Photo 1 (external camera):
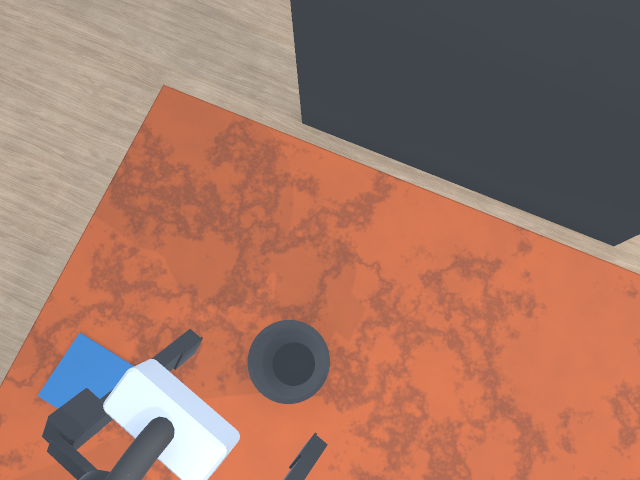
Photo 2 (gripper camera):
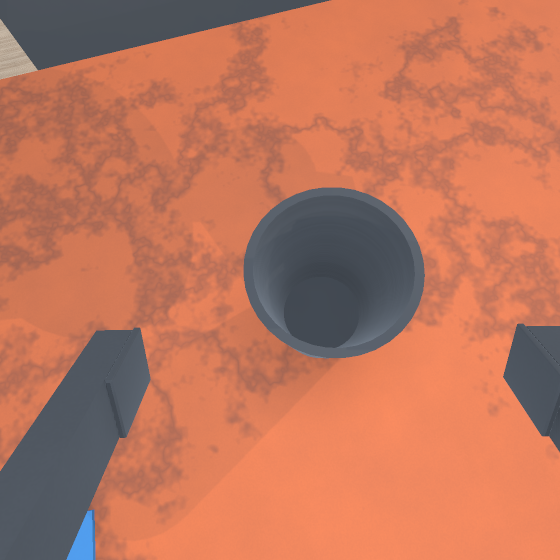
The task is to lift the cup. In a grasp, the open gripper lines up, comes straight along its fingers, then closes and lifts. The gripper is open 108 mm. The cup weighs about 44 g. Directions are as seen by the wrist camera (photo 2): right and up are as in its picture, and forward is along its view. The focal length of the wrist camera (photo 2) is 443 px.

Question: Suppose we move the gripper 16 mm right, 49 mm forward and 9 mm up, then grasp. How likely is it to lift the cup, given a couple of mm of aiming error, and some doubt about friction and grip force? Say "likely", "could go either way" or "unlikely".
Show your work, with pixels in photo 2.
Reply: Open fingertips: (220, 311) and (485, 308)
Their height above the table: 49 mm
Way in: clear.
The fingers overlap it by 34 mm from their tips.
Width at the pads: 58 mm
Once gripped, the pads press on it about 15° from head-on.
Weight: about 44 g
Center of mass: (325, 296)
The pads can hold that.
Answer: likely

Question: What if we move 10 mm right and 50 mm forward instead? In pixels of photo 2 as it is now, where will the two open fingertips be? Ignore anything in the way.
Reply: (207, 333) and (470, 331)

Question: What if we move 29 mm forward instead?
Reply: (170, 340) and (466, 337)

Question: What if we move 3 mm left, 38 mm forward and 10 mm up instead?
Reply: (168, 311) and (449, 308)

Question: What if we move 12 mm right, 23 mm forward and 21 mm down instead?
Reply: (199, 401) and (509, 400)

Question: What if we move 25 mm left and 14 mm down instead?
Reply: (63, 401) and (424, 399)

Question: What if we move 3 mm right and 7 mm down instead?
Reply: (157, 375) and (520, 373)

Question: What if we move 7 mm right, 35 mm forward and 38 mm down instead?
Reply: (193, 439) and (480, 438)
